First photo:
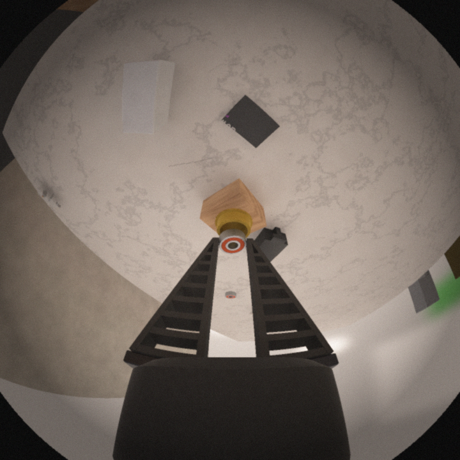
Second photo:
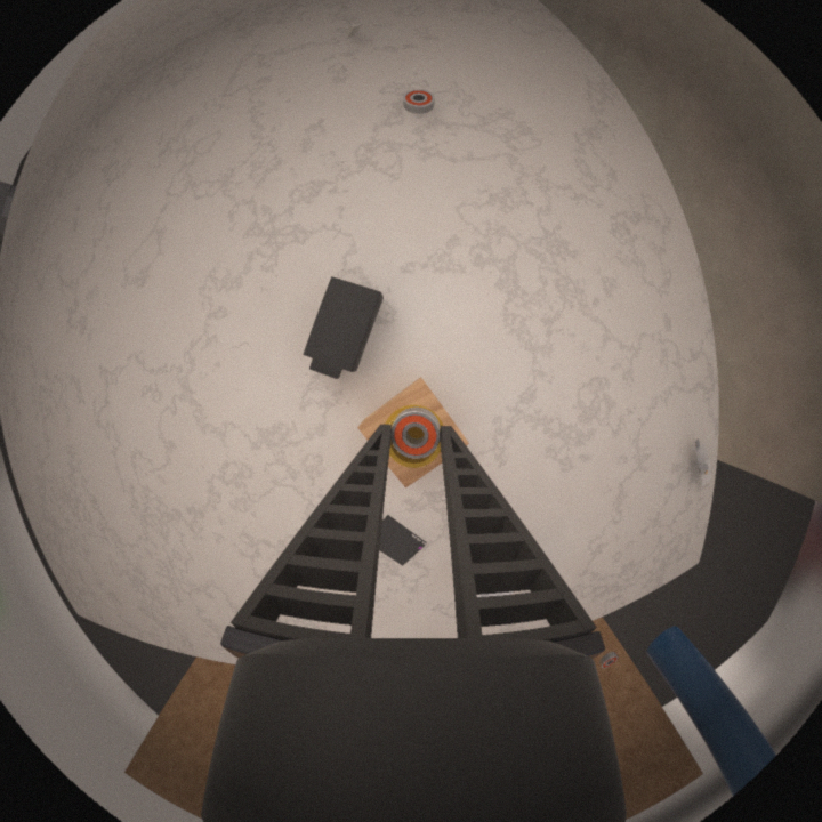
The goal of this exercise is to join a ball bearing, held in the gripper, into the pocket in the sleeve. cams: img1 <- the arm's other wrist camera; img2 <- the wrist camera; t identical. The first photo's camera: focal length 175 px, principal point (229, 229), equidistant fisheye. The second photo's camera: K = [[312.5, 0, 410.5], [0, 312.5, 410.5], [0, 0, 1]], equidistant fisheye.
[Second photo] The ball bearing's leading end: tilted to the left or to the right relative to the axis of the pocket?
Right

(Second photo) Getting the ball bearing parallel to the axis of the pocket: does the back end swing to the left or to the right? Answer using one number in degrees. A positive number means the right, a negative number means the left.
5.7

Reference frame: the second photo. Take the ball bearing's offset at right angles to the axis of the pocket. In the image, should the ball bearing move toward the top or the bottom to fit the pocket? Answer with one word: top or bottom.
bottom

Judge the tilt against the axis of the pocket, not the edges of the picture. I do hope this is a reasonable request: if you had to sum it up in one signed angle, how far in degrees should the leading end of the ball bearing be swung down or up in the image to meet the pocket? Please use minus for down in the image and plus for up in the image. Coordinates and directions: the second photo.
-5.5°

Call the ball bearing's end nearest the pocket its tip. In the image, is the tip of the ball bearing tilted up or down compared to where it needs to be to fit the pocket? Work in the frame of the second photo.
up

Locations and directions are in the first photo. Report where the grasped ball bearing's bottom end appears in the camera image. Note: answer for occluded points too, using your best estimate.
(232, 238)

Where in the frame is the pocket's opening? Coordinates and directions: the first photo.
(233, 231)

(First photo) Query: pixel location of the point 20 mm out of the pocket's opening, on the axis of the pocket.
(233, 252)

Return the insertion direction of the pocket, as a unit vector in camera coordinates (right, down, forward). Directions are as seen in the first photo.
[0.02, -0.75, 0.66]

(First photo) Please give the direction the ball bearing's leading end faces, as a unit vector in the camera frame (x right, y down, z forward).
[-0.08, -0.68, 0.73]

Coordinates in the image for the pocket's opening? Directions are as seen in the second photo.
(413, 440)

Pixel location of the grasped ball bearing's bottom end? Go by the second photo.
(416, 430)

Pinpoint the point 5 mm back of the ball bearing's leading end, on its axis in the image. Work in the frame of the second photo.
(415, 433)

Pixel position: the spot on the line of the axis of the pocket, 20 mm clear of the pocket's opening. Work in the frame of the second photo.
(414, 453)

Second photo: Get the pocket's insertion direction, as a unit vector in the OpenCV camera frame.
[0.00, -0.15, 0.99]

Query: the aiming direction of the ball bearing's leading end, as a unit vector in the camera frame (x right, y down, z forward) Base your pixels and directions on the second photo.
[0.10, -0.25, 0.96]

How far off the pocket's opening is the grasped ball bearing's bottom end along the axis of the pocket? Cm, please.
0.3 cm

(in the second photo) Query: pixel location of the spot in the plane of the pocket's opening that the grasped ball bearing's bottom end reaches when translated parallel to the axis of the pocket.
(416, 428)

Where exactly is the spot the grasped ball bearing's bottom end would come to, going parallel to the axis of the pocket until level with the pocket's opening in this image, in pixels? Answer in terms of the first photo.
(232, 236)

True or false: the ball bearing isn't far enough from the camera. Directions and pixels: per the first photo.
False

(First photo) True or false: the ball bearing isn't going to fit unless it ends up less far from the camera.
True
